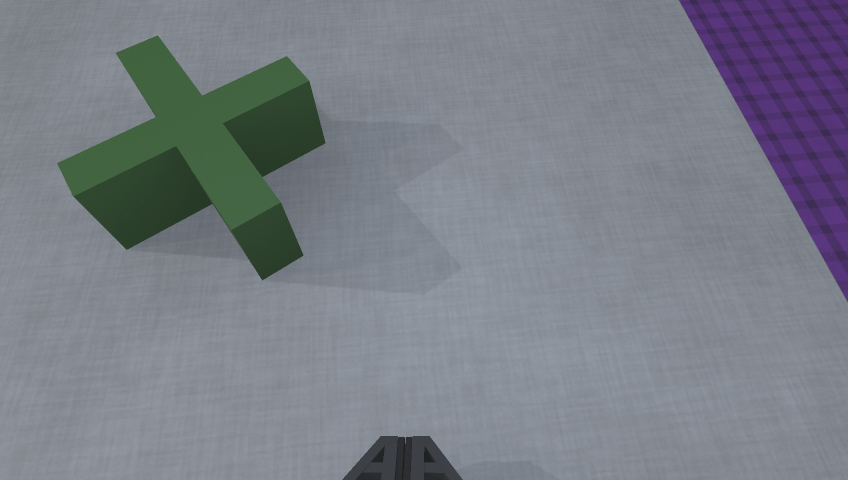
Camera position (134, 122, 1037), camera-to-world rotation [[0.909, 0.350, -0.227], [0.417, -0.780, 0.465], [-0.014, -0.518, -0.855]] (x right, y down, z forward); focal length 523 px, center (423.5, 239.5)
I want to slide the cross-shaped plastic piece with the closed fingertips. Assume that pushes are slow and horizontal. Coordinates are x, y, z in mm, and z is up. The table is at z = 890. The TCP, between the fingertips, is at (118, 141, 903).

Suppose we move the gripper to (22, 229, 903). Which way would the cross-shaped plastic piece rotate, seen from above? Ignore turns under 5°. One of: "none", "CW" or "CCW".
CCW

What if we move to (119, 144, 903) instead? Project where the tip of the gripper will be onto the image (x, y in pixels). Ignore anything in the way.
(413, 434)

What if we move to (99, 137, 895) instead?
(334, 432)

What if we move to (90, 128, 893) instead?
(289, 449)
